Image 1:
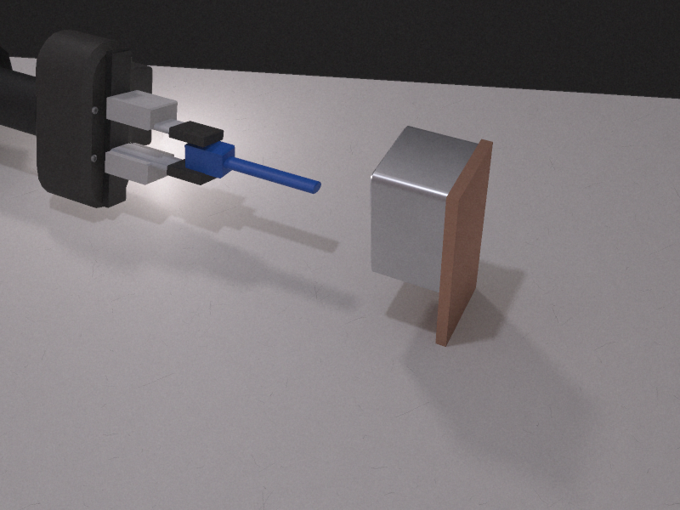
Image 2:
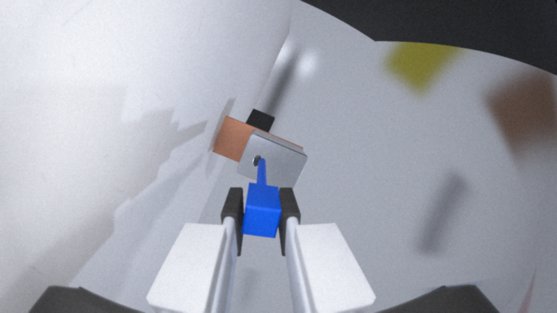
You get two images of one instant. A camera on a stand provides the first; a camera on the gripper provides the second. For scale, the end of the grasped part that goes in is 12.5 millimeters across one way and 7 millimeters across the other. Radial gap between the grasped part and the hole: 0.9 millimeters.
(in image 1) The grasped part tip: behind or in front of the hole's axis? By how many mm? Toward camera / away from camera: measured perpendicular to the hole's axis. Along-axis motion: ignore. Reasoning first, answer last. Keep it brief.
Image 1: tip at x=317, y=188, hole at x=386, y=225
Image 2: tip at x=261, y=164, hole at x=257, y=161
Let g be the gap along the axis, d the offset away from image 1's camera, and s the offset downward in image 1
s ≈ -10.3 mm
In image 1 it looks 49.3 mm out along the axis: 0.96 g - 0.29 d = 49.3
In image 2 it looks 2.5 mm out along the axis: 0.29 g - 0.85 d + 0.44 s = 2.5
Solving: g = 54.5 mm, d = 10.3 mm
=> behind, 10.3 mm
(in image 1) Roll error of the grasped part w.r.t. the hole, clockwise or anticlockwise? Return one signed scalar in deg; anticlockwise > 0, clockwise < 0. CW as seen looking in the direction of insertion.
13
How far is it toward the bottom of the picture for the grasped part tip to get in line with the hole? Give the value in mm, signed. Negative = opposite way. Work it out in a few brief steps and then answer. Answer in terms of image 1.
Tip at x=317, y=188, hole at x=386, y=225
Gap along the axis ≈ 54.6 mm
Pushed straight in, it lands at x=396, y=210
Its miss has a component of 16.8 px toward the top of the picture
Scale that way ≈ 1.64 px/mm
Offset = 16.8 / 1.64 = 10.2 mm
=> 10.2
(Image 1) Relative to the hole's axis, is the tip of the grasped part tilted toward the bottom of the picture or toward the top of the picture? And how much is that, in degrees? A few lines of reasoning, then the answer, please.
Tip at x=317, y=188
50 mm back along its center line: x=249, y=168
If it were straight, that would be at x=249, y=168
The difference has a component of 0.0 px toward the bottom of the picture
At about 1.52 px/mm, that's 0.0 / 1.52 = 0.0 mm
Its tail end leans asin(0.0 / 50) = 0° that way
=> 0°
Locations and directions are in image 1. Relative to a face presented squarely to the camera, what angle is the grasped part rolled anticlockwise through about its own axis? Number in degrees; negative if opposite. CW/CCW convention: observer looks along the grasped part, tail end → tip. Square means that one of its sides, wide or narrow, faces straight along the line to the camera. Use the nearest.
-31
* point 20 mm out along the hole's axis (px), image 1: x=356, y=216
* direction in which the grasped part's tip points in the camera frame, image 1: [0.90, 0.29, -0.33]
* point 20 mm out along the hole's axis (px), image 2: x=256, y=166
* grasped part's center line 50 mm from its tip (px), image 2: x=261, y=186
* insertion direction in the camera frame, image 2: [-0.06, -0.28, 0.96]
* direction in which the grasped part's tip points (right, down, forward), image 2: [-0.06, -0.28, 0.96]
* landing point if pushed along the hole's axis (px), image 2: x=262, y=150
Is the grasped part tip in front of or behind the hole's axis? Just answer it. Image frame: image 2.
in front
